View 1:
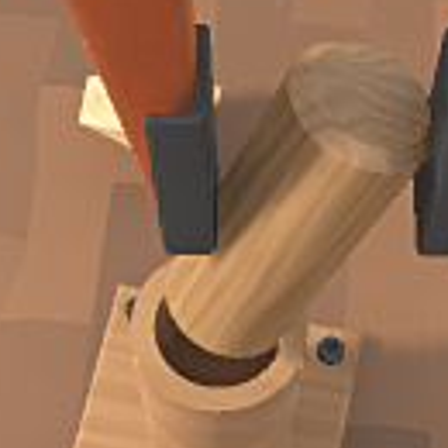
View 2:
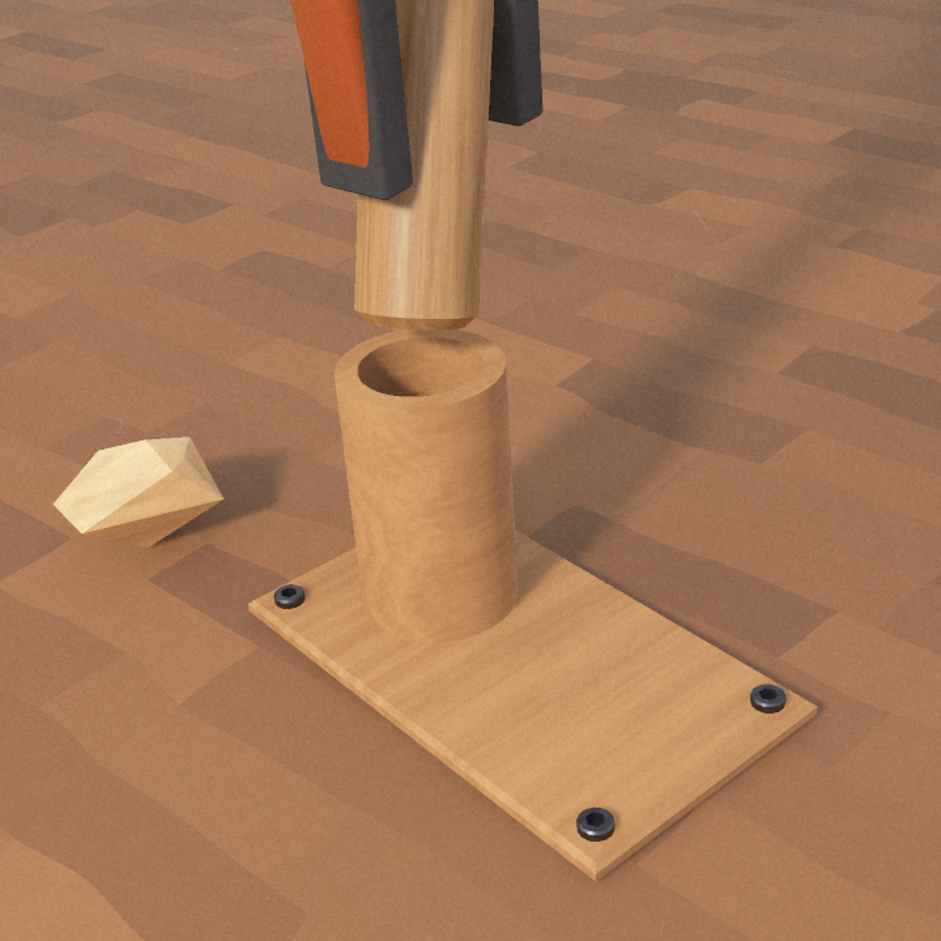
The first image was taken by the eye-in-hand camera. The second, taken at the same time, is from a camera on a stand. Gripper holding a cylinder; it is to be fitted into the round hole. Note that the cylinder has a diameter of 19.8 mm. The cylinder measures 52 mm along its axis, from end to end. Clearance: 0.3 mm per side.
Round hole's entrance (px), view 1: (219, 326)
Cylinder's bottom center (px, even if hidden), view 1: (223, 304)
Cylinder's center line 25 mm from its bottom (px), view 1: (285, 216)
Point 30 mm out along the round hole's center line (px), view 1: (219, 241)
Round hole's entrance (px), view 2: (420, 366)
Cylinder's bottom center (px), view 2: (416, 323)
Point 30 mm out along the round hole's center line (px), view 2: (404, 189)
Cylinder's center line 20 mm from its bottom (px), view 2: (421, 196)
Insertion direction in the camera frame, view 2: [0.06, 0.85, 0.53]
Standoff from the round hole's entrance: 7 mm
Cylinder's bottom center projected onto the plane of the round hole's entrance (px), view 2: (419, 363)
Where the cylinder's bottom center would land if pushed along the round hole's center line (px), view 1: (223, 322)

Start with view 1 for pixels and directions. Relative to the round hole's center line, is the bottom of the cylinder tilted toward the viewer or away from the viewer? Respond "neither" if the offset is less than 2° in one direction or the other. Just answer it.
Toward

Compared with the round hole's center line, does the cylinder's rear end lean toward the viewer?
No

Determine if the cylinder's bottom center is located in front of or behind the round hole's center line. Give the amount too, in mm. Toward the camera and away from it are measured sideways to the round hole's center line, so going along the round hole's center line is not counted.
1 mm behind

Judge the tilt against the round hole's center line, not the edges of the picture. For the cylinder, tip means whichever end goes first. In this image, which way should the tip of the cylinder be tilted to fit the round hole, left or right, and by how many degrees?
Right, 19 degrees

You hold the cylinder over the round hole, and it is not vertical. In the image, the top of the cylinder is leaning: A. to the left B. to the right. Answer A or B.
B
